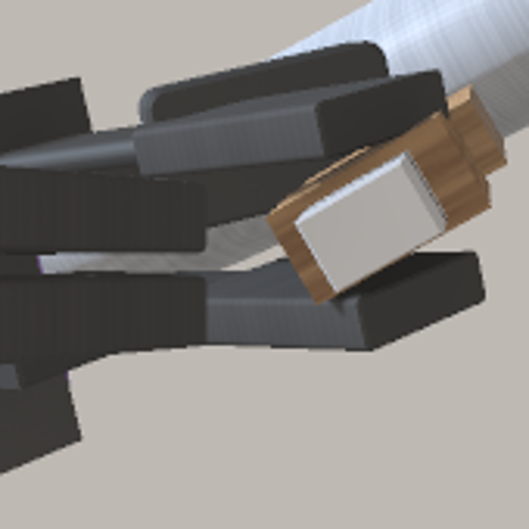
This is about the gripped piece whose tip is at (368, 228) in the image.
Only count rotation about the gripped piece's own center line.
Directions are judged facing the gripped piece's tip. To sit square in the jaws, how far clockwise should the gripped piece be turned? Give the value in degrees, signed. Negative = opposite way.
19
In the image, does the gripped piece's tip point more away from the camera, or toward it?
toward
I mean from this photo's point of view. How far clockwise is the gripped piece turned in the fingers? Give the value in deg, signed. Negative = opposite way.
-19
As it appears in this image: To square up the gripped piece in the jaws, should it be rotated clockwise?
yes
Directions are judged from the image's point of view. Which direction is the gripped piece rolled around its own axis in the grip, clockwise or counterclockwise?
counterclockwise
